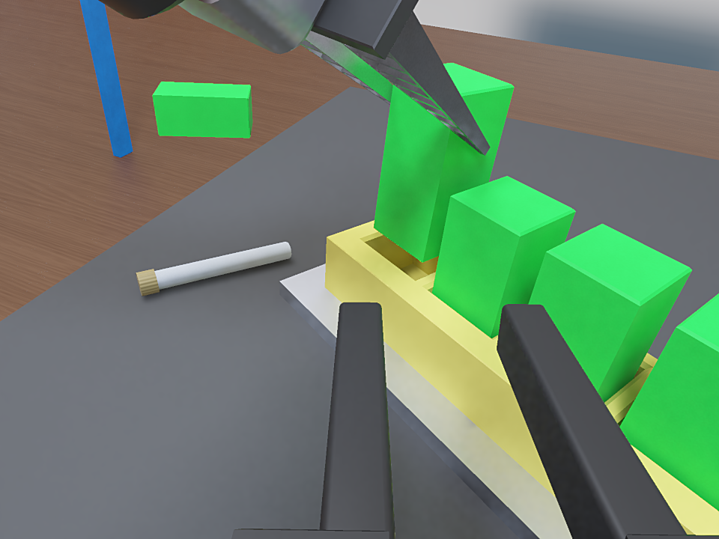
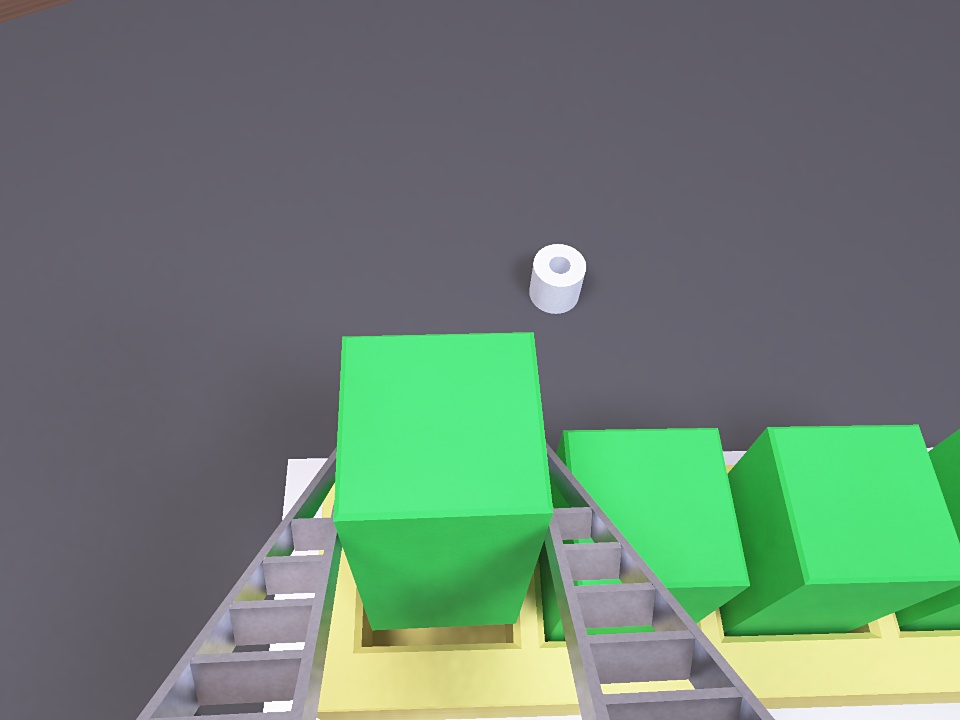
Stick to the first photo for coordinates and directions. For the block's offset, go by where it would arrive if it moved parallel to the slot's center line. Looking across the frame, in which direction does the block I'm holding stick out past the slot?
To the right.
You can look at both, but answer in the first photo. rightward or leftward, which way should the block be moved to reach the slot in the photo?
leftward
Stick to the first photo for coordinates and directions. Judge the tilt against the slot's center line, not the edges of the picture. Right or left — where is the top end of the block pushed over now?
It is pushed over to the right.
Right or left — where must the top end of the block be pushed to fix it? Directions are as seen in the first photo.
It must be pushed to the left.
